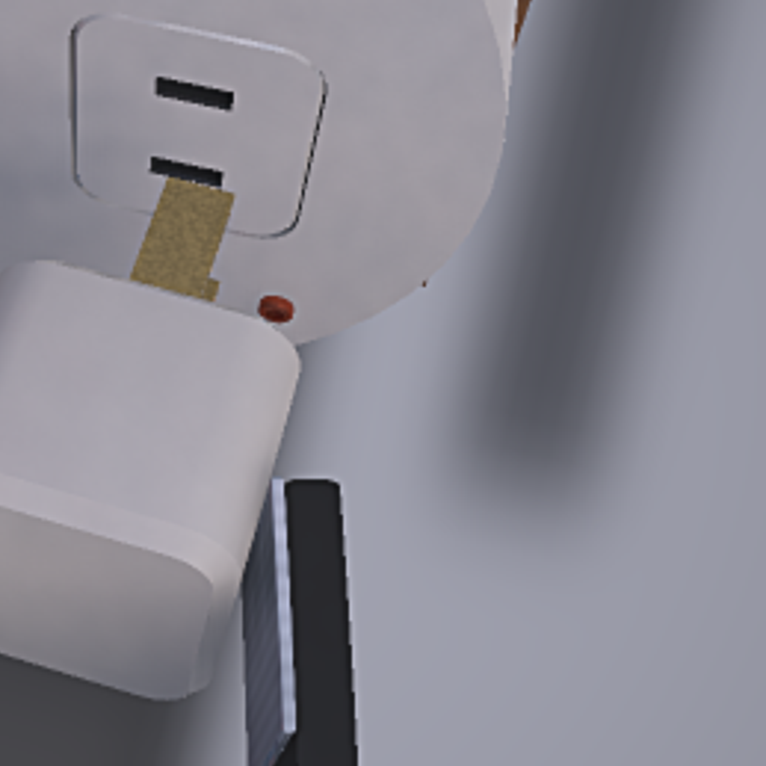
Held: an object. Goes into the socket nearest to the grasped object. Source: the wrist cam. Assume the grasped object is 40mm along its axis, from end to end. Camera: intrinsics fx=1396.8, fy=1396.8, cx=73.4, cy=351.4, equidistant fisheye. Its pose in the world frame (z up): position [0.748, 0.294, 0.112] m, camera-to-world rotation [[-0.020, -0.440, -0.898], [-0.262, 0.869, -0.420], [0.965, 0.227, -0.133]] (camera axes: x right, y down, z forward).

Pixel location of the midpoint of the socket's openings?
(190, 134)
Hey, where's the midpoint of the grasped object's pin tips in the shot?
(195, 232)
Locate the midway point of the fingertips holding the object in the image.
(85, 530)
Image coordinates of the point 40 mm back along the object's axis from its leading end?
(63, 601)
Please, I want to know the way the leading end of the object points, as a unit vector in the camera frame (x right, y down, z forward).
[0.31, -0.77, 0.56]
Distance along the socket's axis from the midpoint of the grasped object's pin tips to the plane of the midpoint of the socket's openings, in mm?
12.4 mm
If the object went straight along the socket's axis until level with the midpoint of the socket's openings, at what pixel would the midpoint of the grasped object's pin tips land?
(222, 133)
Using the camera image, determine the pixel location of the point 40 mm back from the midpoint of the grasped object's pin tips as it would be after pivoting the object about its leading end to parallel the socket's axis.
(85, 628)
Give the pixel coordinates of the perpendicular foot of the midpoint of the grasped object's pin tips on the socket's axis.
(161, 233)
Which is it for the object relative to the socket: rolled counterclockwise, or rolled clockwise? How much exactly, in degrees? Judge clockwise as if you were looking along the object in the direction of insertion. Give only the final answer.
0.0°
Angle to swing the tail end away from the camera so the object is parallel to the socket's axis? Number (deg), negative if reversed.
6.1
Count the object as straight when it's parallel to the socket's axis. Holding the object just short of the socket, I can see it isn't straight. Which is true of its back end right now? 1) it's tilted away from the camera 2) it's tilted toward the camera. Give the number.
2
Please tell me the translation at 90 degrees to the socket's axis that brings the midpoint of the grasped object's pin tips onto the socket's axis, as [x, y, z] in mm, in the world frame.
[-1.3, 0.1, -3.2]
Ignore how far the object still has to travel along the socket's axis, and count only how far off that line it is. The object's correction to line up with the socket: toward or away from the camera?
Away
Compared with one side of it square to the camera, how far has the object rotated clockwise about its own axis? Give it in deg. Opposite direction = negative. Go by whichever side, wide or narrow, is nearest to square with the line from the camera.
-7.2
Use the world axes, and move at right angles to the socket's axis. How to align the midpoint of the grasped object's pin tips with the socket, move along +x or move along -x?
-x
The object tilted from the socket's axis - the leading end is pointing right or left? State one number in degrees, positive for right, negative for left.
3.3
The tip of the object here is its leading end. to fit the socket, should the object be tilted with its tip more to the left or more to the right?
left
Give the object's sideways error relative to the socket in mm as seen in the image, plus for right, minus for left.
+3.0 mm
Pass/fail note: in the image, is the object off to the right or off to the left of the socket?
Off to the right
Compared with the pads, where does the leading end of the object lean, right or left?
right
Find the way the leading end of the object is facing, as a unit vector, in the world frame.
[-0.17, -0.98, 0.05]
